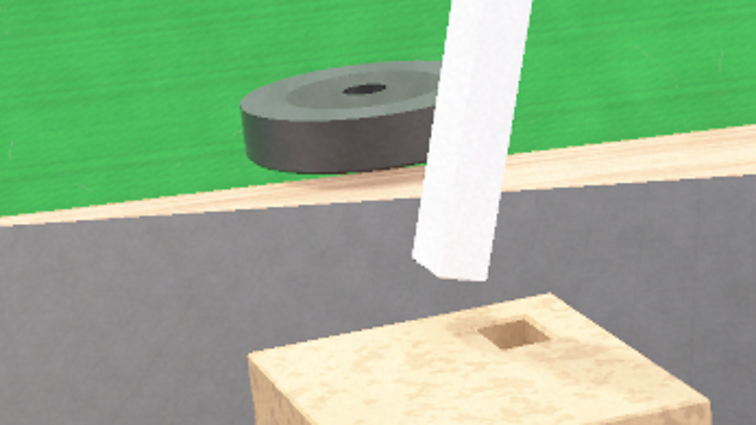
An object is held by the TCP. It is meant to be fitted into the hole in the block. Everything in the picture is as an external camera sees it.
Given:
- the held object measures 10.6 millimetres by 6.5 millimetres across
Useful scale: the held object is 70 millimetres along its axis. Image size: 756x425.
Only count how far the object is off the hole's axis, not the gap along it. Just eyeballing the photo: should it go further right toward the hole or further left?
It should go further right.

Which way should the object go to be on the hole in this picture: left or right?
right

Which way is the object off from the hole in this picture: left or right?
left

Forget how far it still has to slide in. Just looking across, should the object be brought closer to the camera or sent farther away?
closer

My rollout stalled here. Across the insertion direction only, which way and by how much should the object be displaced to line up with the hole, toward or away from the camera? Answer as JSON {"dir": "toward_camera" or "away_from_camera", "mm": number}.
{"dir": "toward_camera", "mm": 8.2}

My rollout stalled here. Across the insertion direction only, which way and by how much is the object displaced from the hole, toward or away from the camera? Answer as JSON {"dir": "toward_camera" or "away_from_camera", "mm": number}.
{"dir": "away_from_camera", "mm": 8.2}

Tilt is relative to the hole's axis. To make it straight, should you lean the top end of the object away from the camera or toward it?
toward

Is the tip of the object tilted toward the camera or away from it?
toward

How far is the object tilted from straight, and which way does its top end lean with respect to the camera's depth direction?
5 degrees, top end away from the camera

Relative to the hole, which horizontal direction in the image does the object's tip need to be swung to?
Right

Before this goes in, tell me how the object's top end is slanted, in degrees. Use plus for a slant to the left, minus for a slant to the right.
-14°

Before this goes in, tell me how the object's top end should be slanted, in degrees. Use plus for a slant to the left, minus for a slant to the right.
+14°
